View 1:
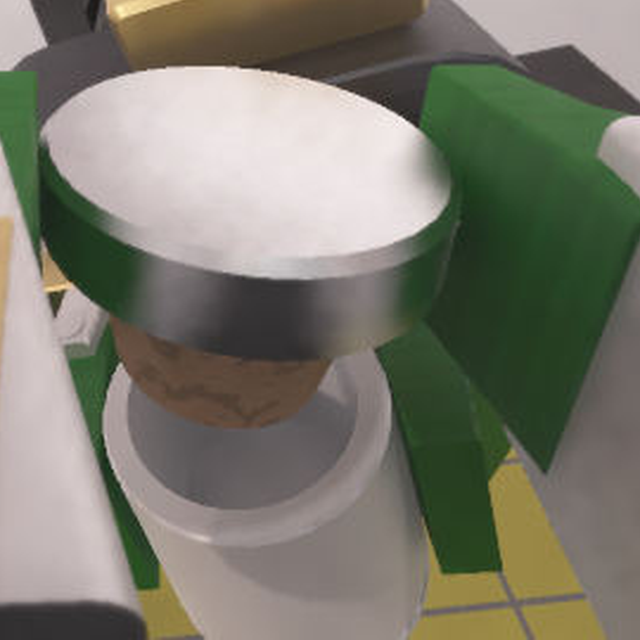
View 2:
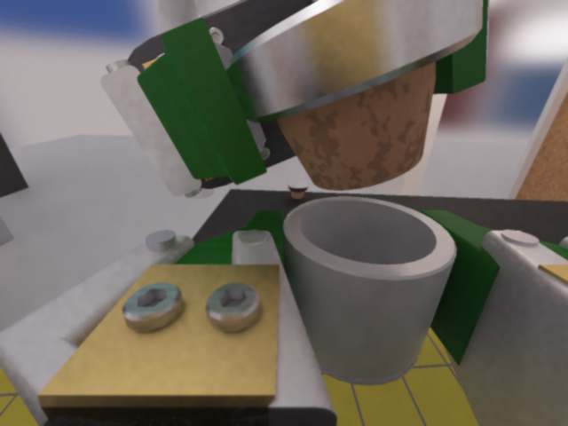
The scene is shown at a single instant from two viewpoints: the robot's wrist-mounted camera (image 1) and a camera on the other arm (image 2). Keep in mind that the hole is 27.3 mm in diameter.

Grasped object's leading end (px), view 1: (215, 340)
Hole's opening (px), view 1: (235, 391)
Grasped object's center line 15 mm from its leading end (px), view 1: (227, 222)
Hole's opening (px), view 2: (362, 224)
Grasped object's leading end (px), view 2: (362, 163)
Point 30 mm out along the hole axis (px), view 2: (388, 57)
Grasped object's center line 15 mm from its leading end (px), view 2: (345, 85)
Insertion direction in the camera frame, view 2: [0.00, 0.90, 0.43]
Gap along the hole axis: 12.2 mm
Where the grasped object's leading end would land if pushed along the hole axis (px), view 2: (354, 217)
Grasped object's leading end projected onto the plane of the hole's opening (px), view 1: (244, 416)
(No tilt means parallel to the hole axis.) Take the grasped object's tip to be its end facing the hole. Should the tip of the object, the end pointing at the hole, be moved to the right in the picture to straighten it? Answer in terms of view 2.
No
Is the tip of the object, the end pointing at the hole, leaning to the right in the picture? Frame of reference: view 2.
Yes
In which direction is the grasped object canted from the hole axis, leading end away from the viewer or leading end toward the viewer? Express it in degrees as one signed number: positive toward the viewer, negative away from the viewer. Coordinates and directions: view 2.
-10.1
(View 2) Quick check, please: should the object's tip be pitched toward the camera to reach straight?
Yes
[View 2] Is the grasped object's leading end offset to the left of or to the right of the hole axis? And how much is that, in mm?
1.8 mm left
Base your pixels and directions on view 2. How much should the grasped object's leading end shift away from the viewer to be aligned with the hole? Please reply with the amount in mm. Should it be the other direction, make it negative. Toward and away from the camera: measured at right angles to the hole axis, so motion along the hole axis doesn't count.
-3.0
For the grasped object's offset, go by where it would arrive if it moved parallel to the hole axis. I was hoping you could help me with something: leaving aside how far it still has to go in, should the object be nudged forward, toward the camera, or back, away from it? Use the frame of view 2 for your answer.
forward
